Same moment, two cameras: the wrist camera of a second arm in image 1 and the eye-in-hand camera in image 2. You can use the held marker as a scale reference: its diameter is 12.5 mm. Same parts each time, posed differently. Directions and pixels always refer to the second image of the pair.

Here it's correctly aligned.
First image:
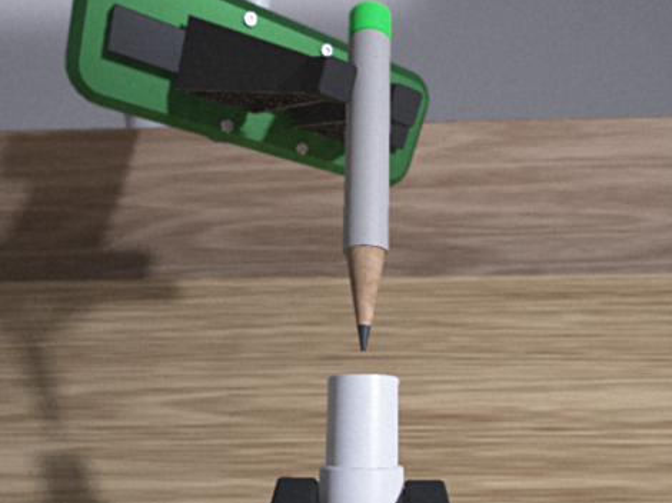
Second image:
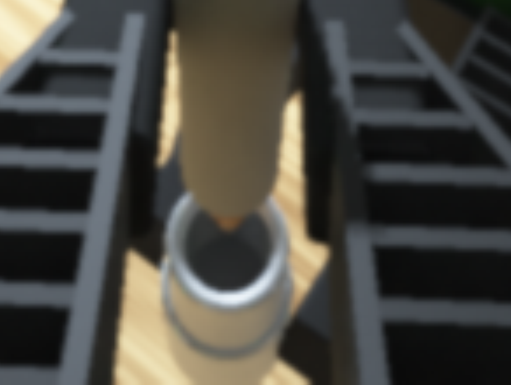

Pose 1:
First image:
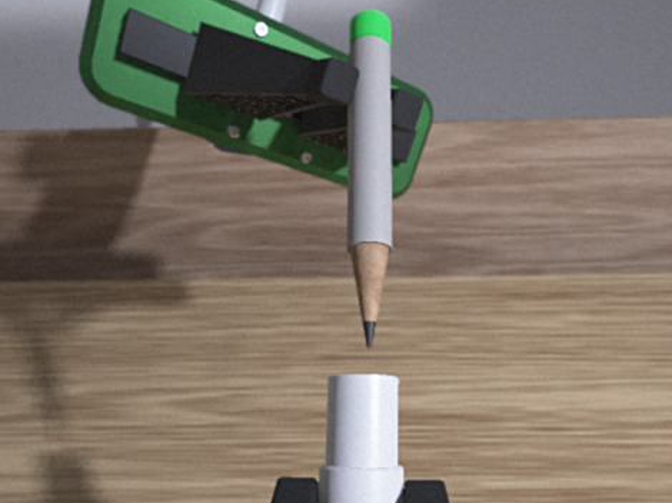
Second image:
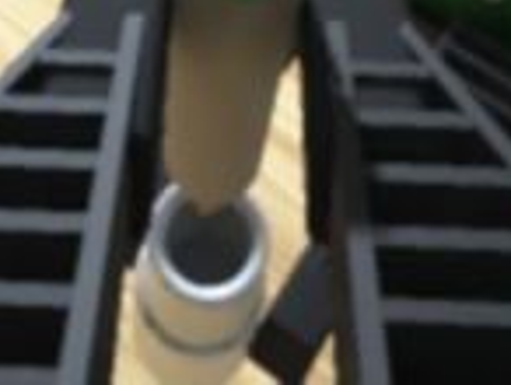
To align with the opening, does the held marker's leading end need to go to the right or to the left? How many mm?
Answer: 1.2 mm right
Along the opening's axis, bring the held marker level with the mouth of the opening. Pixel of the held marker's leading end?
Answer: (202, 228)
